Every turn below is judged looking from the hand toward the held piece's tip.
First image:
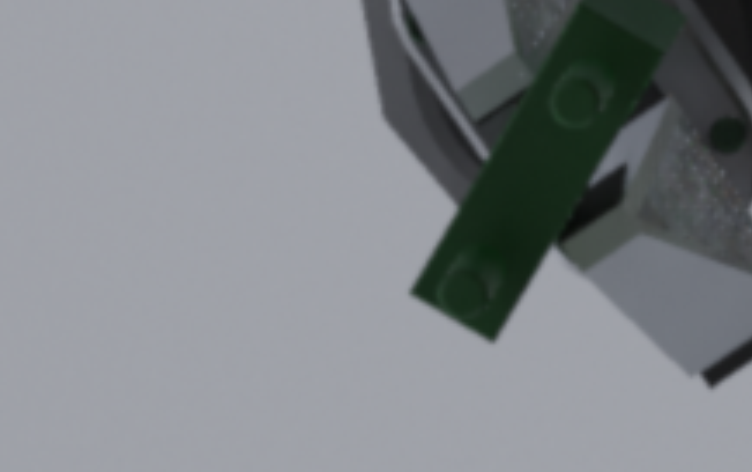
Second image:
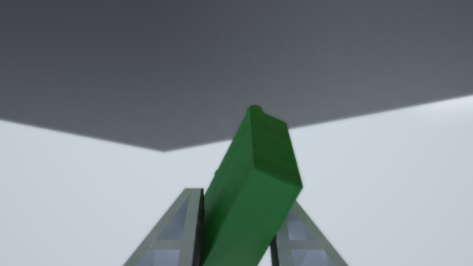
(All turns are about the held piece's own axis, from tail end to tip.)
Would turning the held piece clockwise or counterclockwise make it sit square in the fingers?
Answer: counterclockwise
